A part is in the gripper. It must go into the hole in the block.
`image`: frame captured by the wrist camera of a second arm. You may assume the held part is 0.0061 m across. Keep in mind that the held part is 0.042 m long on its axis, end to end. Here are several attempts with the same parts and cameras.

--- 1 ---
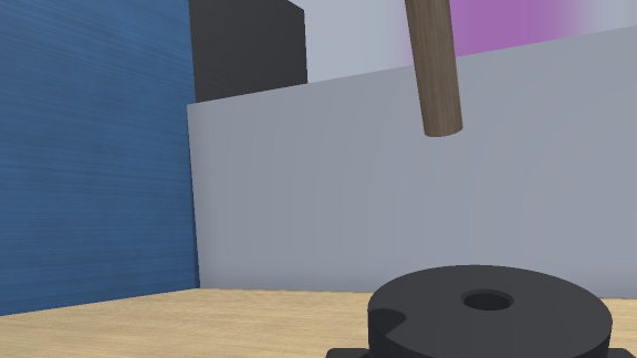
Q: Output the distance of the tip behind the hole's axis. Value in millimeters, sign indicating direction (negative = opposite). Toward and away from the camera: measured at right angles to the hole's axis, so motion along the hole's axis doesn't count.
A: 10.4

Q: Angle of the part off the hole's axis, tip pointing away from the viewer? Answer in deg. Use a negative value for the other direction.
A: 12

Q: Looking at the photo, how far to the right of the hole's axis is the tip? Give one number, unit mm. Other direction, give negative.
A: -7.7
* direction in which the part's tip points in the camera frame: [0.18, 0.82, 0.55]

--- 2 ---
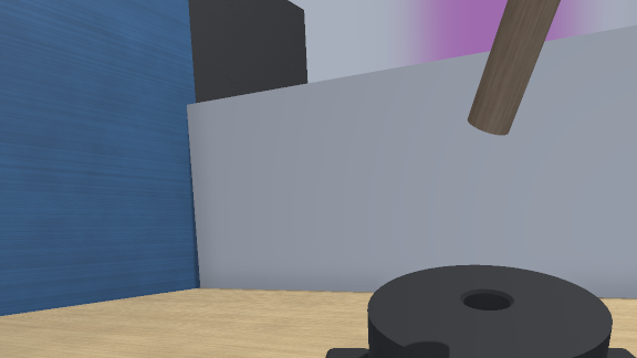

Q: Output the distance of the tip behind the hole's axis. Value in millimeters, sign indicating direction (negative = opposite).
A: 2.0

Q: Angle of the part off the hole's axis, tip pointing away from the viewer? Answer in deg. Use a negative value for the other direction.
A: 12

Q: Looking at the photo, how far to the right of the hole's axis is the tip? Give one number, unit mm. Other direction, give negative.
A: -1.3
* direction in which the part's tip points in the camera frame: [-0.25, 0.77, 0.59]

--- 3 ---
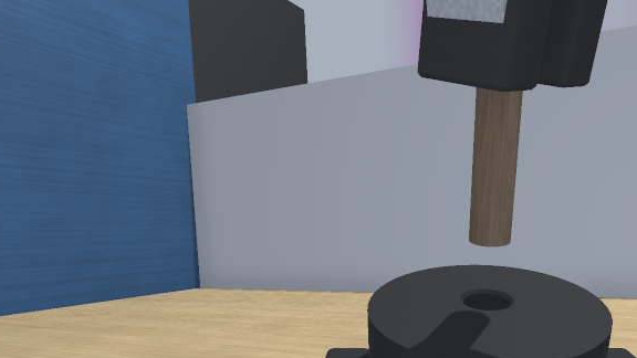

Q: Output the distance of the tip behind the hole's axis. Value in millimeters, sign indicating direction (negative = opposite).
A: -0.3

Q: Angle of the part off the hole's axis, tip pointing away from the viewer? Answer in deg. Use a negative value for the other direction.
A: 0

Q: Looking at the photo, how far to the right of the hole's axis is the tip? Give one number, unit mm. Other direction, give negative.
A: -0.2
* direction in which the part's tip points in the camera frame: [0.01, 0.92, 0.40]

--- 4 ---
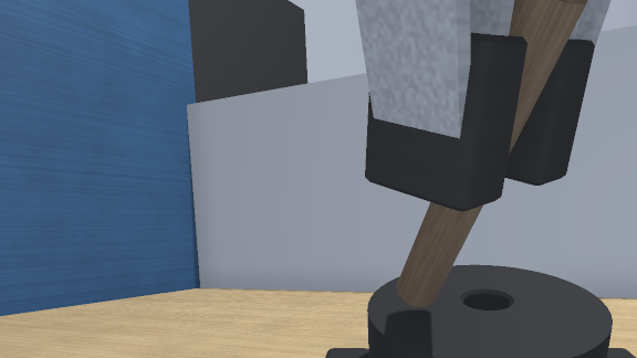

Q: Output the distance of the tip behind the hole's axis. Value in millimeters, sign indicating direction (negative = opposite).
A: -4.6

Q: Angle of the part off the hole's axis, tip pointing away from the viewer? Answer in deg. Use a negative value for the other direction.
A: 24

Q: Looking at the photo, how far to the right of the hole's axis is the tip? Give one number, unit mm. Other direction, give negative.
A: -10.6
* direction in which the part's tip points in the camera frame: [-0.26, 0.63, 0.73]

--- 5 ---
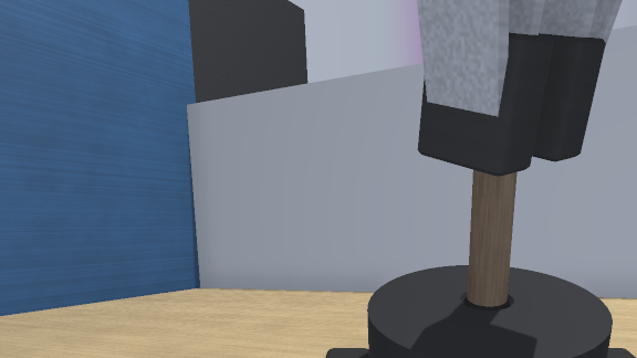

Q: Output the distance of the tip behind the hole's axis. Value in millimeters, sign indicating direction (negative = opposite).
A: 0.0

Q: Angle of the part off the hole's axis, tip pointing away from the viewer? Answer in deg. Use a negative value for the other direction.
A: 0

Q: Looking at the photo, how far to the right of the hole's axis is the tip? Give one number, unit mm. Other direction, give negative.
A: 0.0
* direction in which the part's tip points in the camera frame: [0.01, 0.92, 0.40]

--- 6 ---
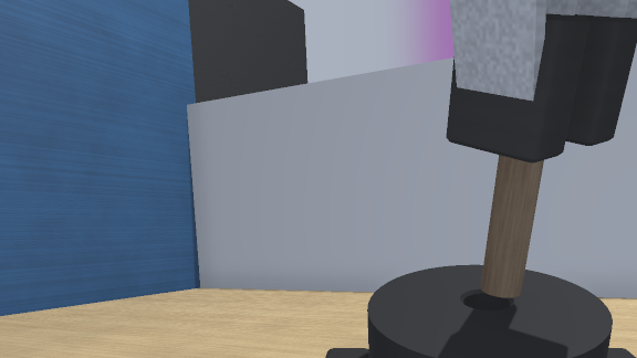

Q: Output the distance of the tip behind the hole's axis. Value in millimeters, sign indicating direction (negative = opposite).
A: -1.2

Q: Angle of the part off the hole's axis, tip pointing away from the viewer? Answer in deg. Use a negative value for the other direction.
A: -1

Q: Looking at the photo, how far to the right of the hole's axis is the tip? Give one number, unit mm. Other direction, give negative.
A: 1.9
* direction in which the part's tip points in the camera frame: [-0.07, 0.92, 0.39]

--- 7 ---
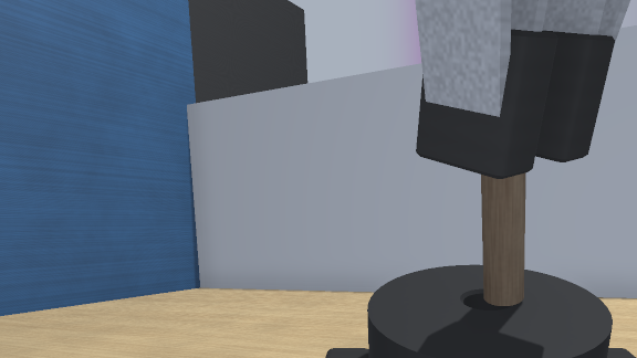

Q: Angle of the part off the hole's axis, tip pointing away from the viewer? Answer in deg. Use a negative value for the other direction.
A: 5

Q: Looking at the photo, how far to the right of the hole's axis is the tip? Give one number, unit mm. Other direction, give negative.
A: 2.5
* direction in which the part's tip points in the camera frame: [0.10, 0.88, 0.46]
